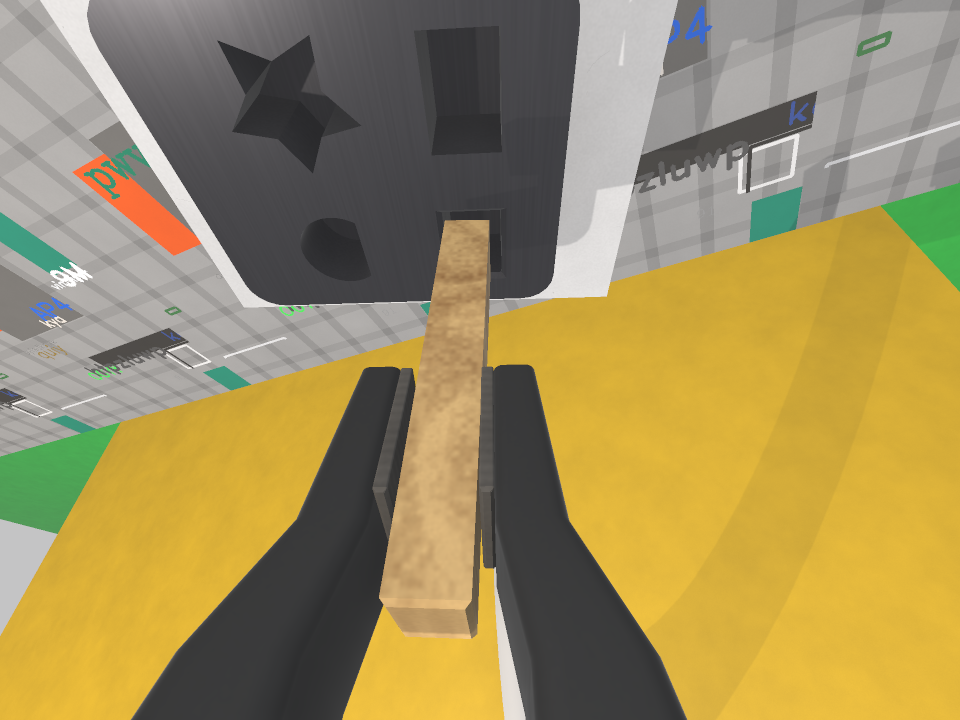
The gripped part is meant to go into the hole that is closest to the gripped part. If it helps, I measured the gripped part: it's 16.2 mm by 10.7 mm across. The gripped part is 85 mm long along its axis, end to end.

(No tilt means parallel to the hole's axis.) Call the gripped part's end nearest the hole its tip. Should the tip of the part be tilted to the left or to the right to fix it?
The tip should be tilted to the left.

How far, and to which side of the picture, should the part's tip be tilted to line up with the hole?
2° to the left

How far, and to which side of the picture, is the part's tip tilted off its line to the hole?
2° to the right

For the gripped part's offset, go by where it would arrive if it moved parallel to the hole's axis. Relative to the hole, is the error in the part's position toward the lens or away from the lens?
Toward the lens

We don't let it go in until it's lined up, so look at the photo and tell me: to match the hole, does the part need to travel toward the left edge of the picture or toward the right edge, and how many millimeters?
Toward the right edge, 1 mm

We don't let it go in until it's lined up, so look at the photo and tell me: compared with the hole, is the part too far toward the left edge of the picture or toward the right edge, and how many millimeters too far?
Toward the left edge, 1 mm

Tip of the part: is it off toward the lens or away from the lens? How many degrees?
Away from the lens, 5°

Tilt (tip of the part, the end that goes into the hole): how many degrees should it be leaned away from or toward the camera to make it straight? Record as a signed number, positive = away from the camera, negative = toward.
-5°
